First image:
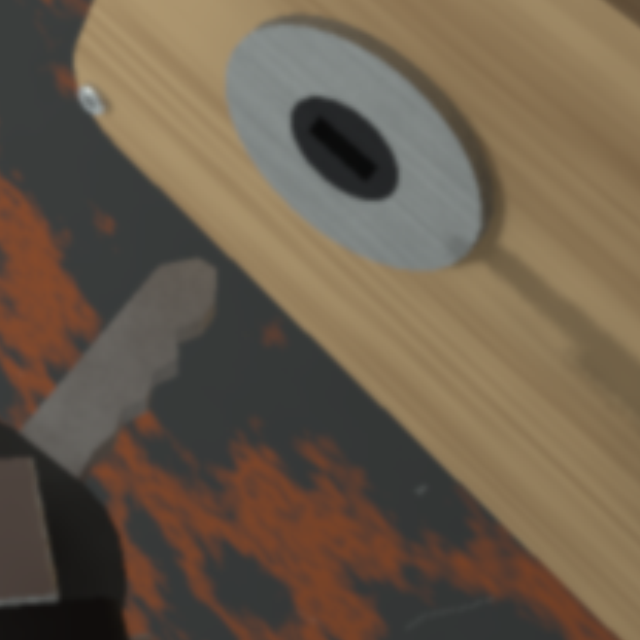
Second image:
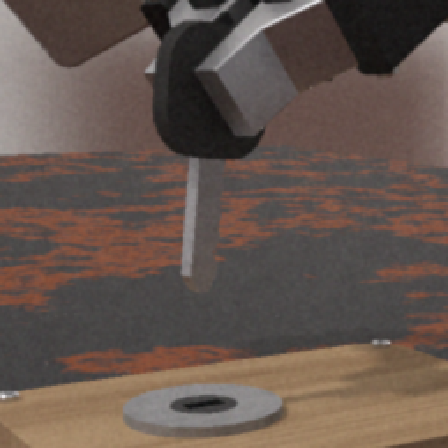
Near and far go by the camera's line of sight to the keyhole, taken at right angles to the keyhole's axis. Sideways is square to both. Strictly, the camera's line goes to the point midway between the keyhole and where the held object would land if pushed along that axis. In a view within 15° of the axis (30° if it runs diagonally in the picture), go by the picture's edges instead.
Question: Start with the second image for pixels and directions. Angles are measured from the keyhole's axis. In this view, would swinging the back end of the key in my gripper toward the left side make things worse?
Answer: No
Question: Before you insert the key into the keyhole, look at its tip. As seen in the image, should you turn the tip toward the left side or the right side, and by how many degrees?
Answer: The right side, 6 degrees
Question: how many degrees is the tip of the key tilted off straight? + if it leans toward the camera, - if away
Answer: +2°
